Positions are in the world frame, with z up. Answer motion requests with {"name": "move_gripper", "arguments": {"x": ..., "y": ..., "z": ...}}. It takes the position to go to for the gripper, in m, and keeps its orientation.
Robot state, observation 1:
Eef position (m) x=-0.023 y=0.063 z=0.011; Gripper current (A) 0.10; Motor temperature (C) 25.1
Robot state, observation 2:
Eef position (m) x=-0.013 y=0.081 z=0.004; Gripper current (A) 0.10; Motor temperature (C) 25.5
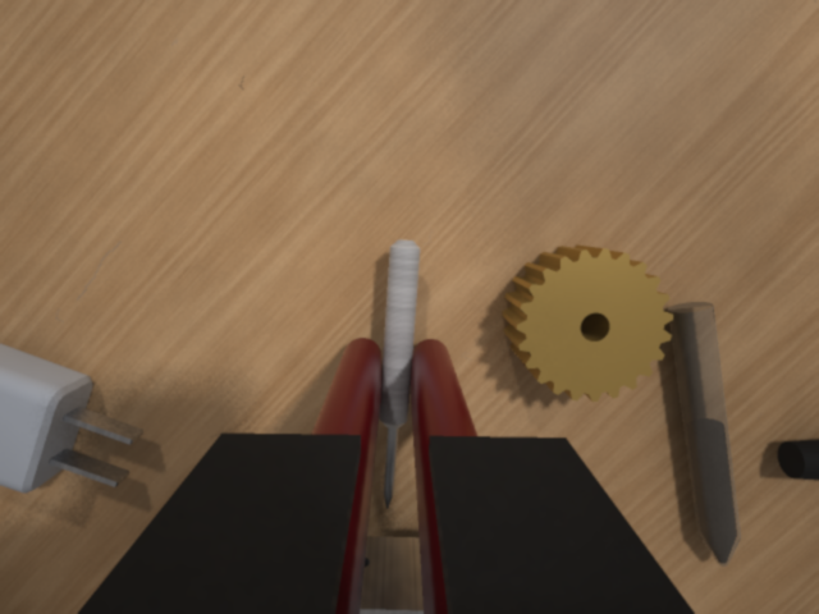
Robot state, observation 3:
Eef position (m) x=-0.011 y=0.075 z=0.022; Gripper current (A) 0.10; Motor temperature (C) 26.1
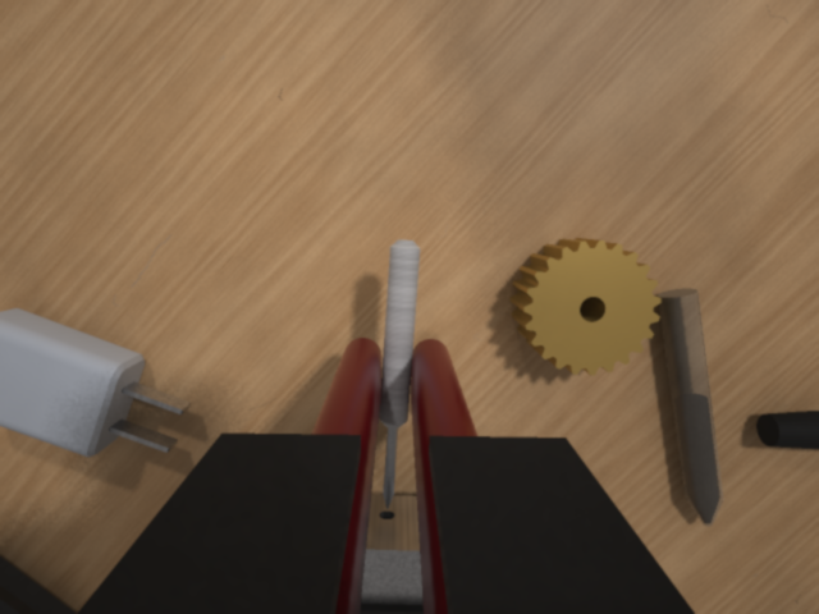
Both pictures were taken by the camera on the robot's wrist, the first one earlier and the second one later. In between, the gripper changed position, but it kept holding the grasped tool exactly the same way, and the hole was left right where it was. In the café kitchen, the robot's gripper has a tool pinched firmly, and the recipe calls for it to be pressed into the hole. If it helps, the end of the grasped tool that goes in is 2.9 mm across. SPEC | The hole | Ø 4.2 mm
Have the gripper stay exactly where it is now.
{"name": "move_gripper", "arguments": {"x": -0.011, "y": 0.075, "z": 0.022}}
